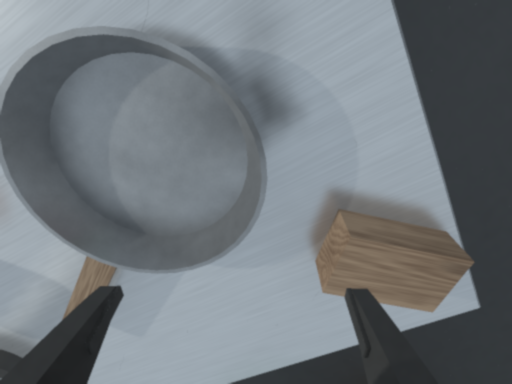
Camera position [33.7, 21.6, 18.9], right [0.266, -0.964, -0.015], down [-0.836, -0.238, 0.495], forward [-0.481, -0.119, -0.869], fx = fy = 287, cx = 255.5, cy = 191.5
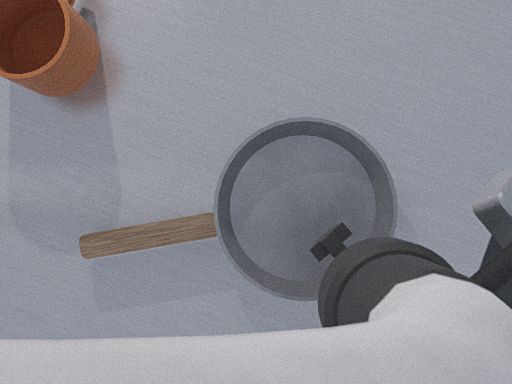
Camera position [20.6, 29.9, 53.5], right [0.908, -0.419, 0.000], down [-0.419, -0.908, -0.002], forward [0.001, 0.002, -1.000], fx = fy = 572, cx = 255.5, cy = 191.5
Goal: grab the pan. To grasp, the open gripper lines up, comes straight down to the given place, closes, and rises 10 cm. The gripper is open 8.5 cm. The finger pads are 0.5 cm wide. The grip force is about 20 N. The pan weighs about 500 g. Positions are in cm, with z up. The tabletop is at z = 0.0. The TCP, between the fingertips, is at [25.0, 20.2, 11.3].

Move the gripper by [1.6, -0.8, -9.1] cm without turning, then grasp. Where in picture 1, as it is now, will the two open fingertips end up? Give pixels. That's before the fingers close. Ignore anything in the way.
[196, 162] and [330, 163]

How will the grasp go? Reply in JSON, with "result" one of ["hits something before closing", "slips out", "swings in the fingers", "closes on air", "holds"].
{"result": "swings in the fingers"}
